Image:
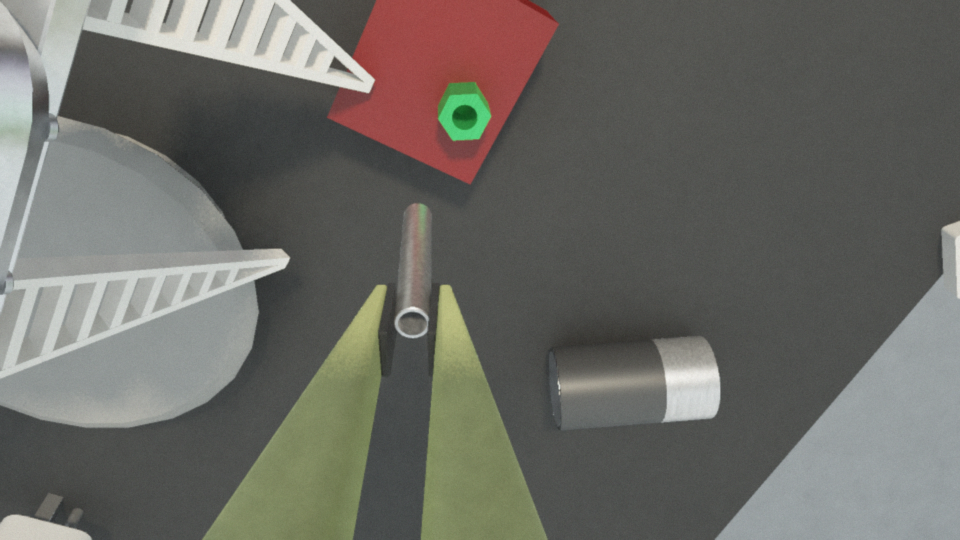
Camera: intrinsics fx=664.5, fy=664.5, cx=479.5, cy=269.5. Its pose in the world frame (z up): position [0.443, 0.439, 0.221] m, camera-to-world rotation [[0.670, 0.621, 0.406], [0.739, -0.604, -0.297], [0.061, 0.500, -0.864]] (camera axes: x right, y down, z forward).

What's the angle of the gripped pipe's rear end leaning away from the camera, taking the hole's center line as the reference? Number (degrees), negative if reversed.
0.0
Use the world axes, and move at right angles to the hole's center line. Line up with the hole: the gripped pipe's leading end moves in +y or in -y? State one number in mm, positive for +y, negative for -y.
+20.6
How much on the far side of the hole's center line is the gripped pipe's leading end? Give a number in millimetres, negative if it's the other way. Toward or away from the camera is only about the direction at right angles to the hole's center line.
+15.9
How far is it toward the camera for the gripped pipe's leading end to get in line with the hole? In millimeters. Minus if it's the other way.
+15.9
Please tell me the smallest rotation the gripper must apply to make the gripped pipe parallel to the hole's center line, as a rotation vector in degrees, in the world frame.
[0, 0, 0]
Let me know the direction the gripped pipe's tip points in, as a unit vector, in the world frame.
[0.00, 0.00, -1.00]
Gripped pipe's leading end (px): (417, 216)
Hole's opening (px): (464, 117)
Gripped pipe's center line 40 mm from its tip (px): (413, 301)
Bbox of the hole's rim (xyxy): [451, 104, 477, 130]
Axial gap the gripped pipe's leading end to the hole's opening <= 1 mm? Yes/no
No
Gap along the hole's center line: 30.6 mm
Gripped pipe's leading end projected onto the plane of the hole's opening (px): (419, 171)
